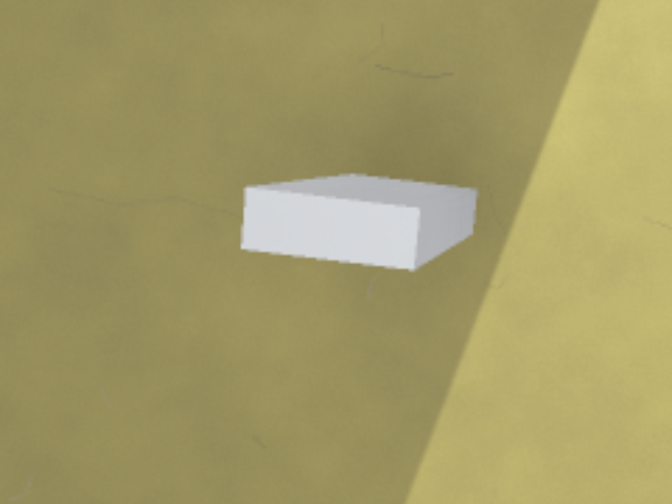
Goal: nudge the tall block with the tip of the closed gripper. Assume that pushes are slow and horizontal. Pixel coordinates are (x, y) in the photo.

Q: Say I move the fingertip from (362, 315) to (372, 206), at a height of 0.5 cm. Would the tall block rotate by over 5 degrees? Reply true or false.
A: true
